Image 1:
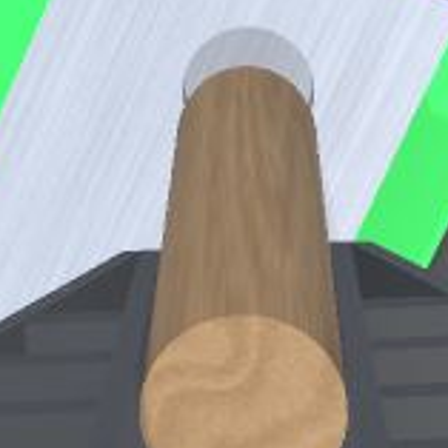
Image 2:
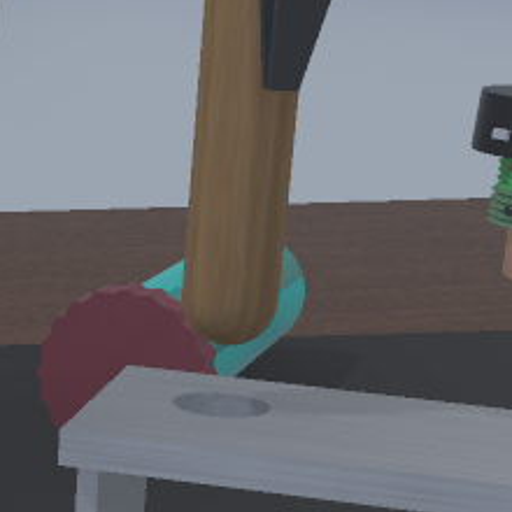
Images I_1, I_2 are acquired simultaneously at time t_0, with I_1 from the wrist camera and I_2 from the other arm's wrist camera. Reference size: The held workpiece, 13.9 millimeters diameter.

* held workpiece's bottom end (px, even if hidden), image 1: (246, 115)
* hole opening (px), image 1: (248, 91)
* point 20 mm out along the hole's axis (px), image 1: (247, 151)
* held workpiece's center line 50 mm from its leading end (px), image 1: (244, 317)
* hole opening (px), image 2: (221, 404)
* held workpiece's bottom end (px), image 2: (225, 343)
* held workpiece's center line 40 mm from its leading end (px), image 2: (251, 53)
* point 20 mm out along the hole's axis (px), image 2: (233, 267)
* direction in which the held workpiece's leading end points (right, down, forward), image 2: [-0.06, 0.93, 0.38]
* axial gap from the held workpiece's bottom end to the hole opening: 9.0 mm
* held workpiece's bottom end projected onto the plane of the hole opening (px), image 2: (220, 404)
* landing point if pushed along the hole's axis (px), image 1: (247, 90)
